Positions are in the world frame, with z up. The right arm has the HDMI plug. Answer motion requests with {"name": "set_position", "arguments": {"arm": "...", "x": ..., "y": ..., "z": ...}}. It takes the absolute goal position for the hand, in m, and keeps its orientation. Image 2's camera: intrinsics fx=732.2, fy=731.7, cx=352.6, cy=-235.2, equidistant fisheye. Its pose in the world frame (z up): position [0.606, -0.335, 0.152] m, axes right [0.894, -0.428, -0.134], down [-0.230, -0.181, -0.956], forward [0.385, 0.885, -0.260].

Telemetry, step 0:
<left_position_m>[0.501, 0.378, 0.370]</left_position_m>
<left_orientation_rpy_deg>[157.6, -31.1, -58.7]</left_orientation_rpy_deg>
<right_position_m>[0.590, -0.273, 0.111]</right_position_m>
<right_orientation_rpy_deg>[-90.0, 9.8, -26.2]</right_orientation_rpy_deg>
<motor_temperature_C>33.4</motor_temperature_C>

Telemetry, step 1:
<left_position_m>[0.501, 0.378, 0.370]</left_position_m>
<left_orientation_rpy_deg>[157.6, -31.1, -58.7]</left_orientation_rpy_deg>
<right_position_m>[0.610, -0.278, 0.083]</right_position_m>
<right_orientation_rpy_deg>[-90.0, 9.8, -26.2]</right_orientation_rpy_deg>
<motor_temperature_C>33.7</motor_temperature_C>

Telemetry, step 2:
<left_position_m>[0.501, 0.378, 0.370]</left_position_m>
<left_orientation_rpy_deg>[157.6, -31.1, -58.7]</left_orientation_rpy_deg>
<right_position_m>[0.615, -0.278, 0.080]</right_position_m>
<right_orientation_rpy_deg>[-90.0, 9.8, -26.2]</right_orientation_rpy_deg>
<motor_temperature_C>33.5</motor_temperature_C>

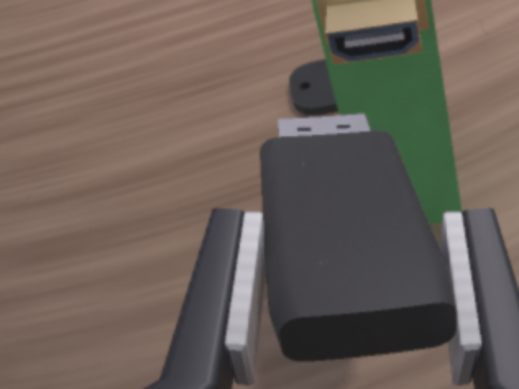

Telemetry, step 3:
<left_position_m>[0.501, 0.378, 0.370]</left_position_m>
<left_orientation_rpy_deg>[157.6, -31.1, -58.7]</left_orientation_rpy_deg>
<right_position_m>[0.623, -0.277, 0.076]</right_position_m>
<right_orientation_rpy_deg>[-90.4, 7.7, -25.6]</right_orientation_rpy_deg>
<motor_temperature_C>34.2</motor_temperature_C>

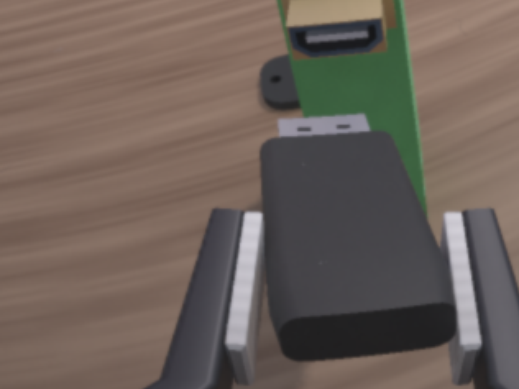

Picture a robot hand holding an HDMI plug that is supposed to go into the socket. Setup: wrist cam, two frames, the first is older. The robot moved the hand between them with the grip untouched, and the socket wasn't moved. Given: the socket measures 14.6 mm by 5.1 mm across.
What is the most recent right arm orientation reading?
[-90.4, 7.7, -25.6]

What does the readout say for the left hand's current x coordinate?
0.501 m

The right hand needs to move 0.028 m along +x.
{"name": "set_position", "arguments": {"arm": "right", "x": 0.651, "y": -0.277, "z": 0.076}}
